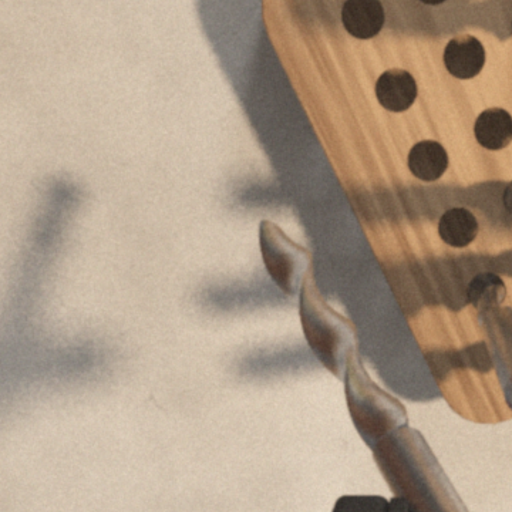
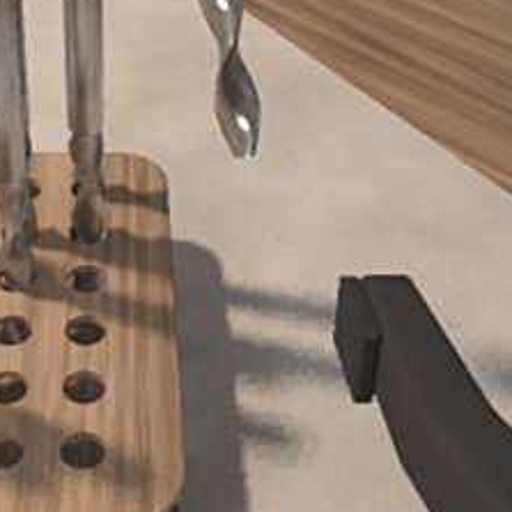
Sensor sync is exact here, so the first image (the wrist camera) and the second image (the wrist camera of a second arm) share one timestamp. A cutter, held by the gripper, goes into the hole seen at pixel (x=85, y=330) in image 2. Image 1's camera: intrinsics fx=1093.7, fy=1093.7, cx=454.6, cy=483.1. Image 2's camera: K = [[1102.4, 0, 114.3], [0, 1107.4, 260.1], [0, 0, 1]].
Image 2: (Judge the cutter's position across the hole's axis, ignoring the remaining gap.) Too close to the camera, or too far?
Too close.
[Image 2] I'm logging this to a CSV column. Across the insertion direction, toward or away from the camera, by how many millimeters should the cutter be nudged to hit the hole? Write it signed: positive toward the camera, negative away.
-4
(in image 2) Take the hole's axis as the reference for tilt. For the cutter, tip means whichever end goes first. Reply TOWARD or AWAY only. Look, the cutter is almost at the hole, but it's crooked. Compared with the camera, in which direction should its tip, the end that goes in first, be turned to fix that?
AWAY
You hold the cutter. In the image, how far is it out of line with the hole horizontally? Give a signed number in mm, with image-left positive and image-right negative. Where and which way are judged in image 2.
-26 mm
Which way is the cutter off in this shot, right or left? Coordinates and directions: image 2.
It's off to the right.
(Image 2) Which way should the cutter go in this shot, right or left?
It should go left.
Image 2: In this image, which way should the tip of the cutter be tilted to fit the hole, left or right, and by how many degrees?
Left, 11.3 degrees
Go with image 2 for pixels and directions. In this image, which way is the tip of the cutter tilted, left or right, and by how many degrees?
Right, 11.3 degrees
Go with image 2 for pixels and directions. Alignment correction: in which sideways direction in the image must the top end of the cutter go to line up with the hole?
Right
